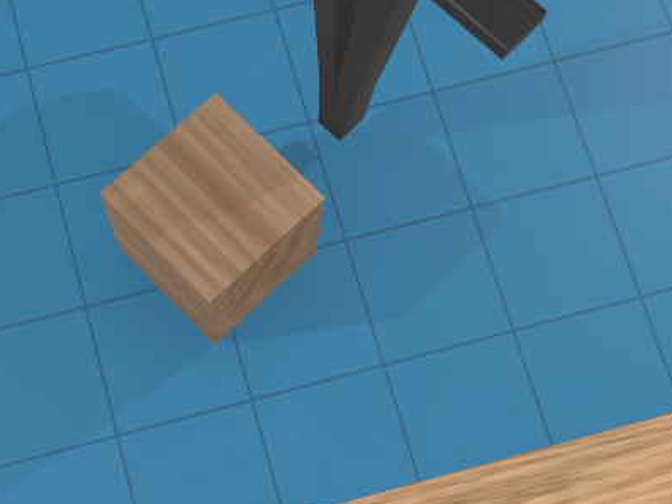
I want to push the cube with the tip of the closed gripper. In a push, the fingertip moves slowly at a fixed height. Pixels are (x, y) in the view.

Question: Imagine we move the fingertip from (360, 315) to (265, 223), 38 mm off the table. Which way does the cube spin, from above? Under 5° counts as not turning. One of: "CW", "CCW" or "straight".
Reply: CCW
